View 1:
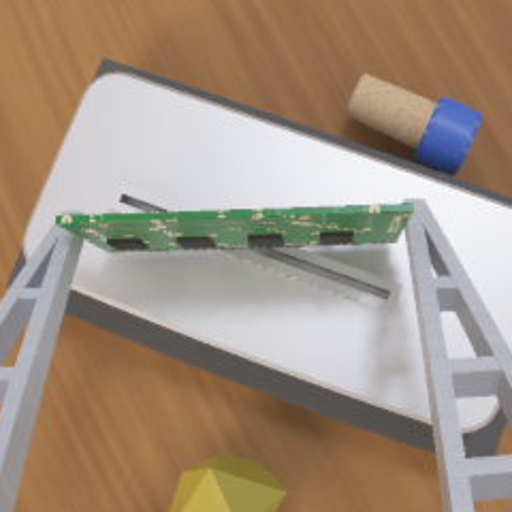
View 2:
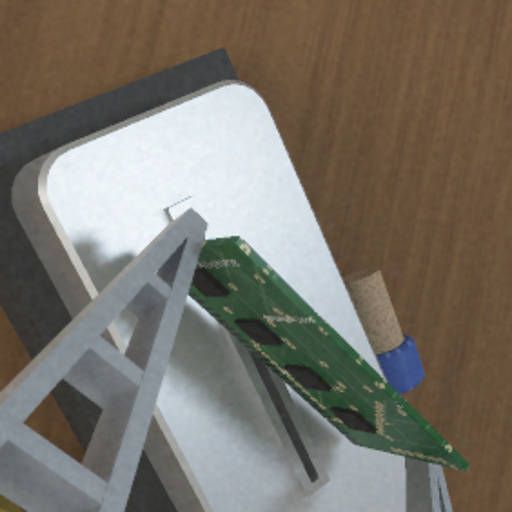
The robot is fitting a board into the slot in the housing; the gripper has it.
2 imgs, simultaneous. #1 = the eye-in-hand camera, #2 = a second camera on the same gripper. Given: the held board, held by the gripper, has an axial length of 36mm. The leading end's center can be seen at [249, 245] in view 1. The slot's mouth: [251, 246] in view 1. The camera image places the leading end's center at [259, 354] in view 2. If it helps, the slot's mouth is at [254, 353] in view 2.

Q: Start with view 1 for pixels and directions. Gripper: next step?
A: Roll the board 22 deg clockwise, as seen from its rear end. Then push it straight in.

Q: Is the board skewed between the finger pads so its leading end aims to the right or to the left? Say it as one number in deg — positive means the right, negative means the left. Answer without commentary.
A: 0
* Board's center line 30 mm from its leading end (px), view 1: [234, 220]
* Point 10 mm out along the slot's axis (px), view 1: [246, 239]
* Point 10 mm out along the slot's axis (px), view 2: [279, 356]
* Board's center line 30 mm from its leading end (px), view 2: [343, 363]
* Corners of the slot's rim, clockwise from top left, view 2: [183, 217], [192, 212], [318, 475], [310, 481]
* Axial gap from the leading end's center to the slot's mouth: 2.0 mm
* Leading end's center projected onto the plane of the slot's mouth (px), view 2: [254, 353]
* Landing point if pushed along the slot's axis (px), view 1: [250, 246]

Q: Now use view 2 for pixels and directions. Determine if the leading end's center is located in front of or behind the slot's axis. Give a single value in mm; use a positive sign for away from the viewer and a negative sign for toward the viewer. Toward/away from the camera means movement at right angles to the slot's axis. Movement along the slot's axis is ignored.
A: -0.1
